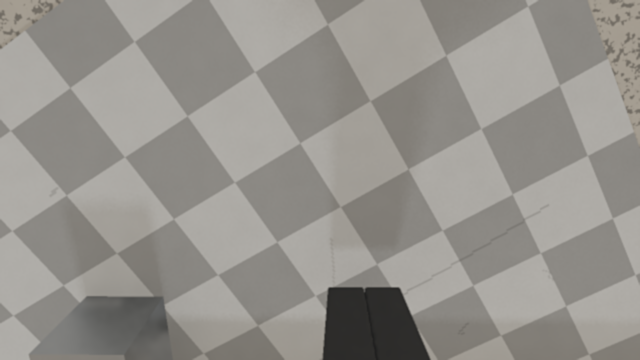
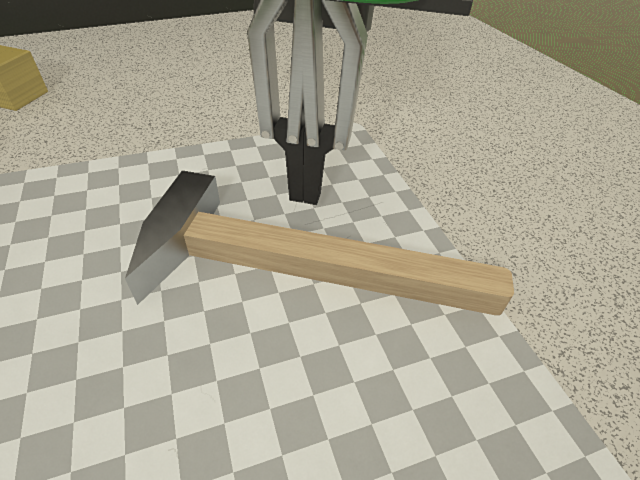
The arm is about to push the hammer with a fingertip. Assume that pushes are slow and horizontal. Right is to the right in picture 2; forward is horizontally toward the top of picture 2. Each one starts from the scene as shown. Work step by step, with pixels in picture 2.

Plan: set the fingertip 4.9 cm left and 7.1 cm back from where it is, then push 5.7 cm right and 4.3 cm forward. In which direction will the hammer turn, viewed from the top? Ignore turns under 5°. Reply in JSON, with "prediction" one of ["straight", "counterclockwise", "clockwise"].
Center of mass: (196, 227)
Path: (205, 286) to (317, 229)
Looking along the push, its line passes 4.3 cm right of the center of mass.
Pushing on the right turns it counterclockwise.
Answer: {"prediction": "counterclockwise"}

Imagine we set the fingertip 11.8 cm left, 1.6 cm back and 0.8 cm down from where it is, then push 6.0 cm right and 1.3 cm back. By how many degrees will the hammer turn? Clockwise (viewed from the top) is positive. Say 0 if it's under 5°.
Center of mass: (196, 227)
Path: (109, 218) to (205, 236)
The line of the push goes through the center of mass.
That leaves almost no lever to turn it.
Answer: 0

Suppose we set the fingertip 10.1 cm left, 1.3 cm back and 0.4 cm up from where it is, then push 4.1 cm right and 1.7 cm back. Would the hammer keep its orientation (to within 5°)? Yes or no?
Center of mass: (196, 227)
Path: (133, 201) to (197, 223)
Looking along the push, its line passes 0.1 cm right of the center of mass.
That leaves almost no lever to turn it.
Answer: Yes
